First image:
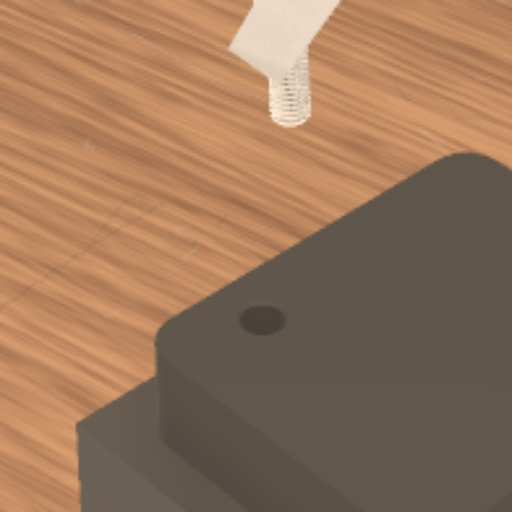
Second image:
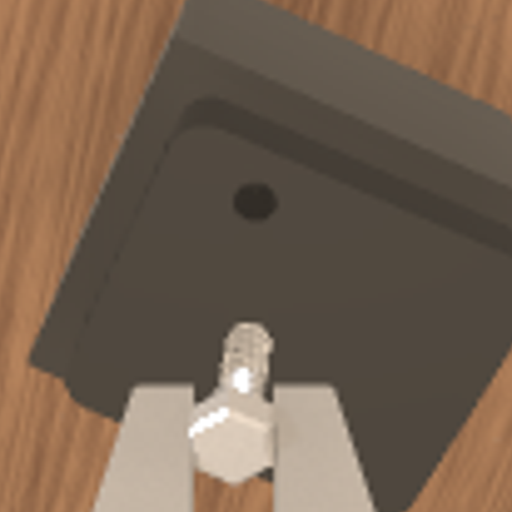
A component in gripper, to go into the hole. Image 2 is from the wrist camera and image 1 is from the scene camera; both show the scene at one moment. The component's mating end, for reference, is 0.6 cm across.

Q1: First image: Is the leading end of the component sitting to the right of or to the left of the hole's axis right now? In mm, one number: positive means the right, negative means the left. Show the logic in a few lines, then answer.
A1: Tip at [290, 114], hole at [262, 318]
Gap along the axis ≈ 40.1 mm
Pushed straight in, it lands at [291, 327]
Its miss has a component of 29.1 px to the right
Scale that way ≈ 6.67 px/mm
Offset = 29.1 / 6.67 = 4.4 mm
Answer: +4.4
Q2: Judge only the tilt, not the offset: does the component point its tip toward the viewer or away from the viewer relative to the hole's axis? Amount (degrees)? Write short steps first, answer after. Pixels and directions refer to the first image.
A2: If it were straight, the component would be seen about 53° from end-on
It's seen about 50° from end-on
Its rear end leans 53 - 50 = 3° toward the viewer, so its tip points away from the viewer
Answer: 3° away
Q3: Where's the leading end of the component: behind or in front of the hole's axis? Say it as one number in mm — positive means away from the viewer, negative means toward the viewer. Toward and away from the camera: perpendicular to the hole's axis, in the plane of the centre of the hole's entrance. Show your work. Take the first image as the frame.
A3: The first image: tip at [290, 114], hole at [262, 318]
The second image: tip at [249, 341], hole at [255, 202]
Let g be the gap along the axis, d the offset away from the first image's camera, and s the offset to the right in the first image
s ≈ 4.4 mm
In the first image it looks 28.9 mm out along the axis: 0.75 g + 0.66 d = 28.9
In the second image it looks 0.0 mm across the axis (right is positive): 0.91 d + 0.42 s = 0.0
Solving: g = 40.3 mm, d = -2.0 mm
Answer: -2.0
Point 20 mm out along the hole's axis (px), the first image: [261, 214]
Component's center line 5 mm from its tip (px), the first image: [289, 86]
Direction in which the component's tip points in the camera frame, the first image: [0.07, 0.83, 0.55]
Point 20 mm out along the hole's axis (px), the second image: [253, 250]
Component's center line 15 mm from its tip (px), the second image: [239, 395]
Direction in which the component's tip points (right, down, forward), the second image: [0.09, -0.21, 0.97]
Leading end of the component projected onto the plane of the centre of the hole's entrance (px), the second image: [254, 229]
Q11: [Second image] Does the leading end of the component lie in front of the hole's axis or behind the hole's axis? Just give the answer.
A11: Behind
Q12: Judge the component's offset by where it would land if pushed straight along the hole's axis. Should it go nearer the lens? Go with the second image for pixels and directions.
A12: Yes
